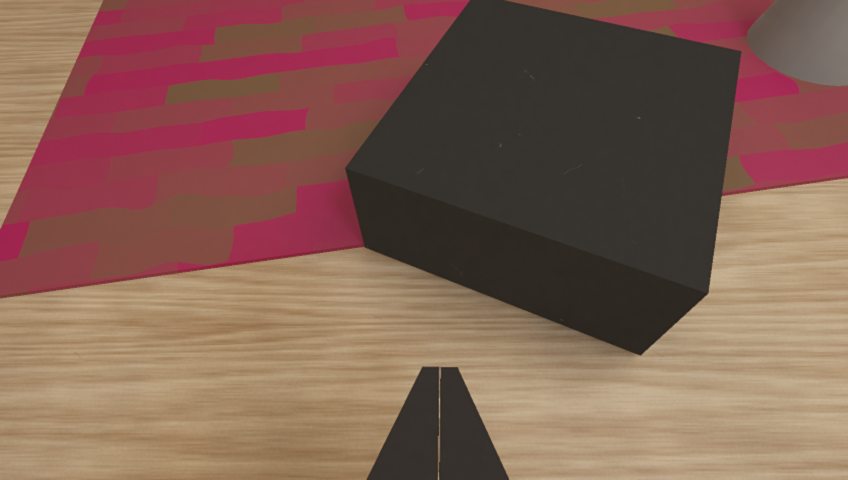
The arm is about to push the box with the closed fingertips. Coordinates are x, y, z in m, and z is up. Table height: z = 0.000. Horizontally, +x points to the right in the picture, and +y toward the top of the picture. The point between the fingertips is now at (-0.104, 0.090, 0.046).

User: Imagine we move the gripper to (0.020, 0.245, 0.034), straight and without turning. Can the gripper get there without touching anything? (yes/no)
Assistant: no
